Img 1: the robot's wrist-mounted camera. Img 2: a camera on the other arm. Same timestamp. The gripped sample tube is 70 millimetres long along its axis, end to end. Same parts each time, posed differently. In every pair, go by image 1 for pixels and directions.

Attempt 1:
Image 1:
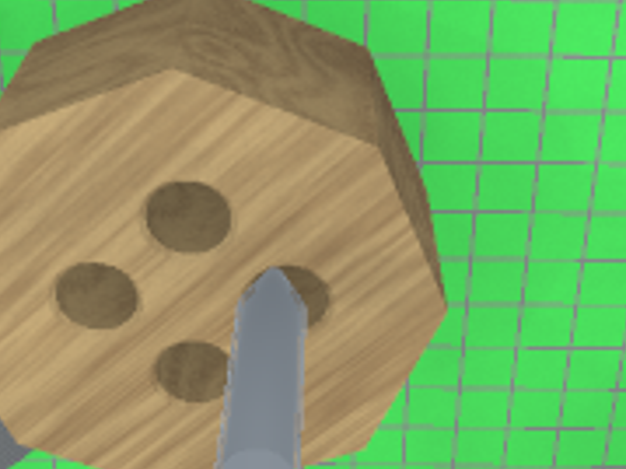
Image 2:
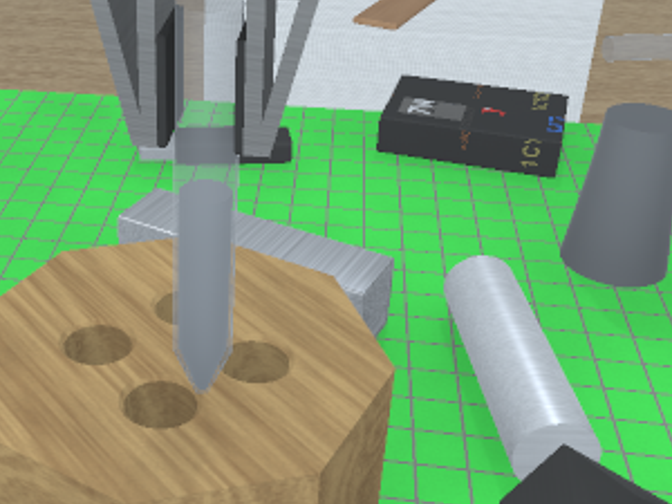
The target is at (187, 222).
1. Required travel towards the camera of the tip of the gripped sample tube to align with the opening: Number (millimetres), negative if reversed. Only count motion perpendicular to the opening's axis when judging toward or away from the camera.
6
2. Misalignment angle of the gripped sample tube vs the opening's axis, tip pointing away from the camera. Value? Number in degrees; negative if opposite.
0
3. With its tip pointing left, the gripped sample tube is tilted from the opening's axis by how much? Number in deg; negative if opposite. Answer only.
-1
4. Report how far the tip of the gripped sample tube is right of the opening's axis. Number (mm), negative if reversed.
14
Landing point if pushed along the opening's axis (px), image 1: (275, 267)
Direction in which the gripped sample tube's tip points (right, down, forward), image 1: [0.02, -0.43, 0.90]

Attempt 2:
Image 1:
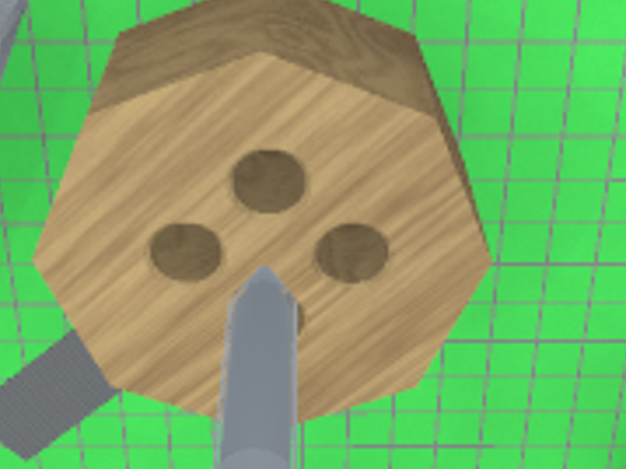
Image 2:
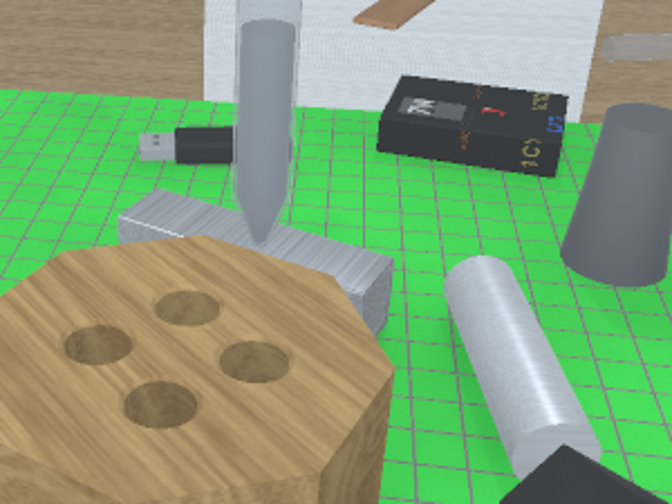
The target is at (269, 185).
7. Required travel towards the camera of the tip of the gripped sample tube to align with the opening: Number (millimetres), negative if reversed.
0
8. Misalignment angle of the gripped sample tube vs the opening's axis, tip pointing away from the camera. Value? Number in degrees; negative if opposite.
0
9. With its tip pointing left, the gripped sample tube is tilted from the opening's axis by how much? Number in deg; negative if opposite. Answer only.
0
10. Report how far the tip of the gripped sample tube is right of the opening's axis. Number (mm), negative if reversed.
0
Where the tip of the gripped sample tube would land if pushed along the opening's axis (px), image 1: (269, 185)
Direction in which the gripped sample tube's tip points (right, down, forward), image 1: [-0.01, -0.43, 0.90]
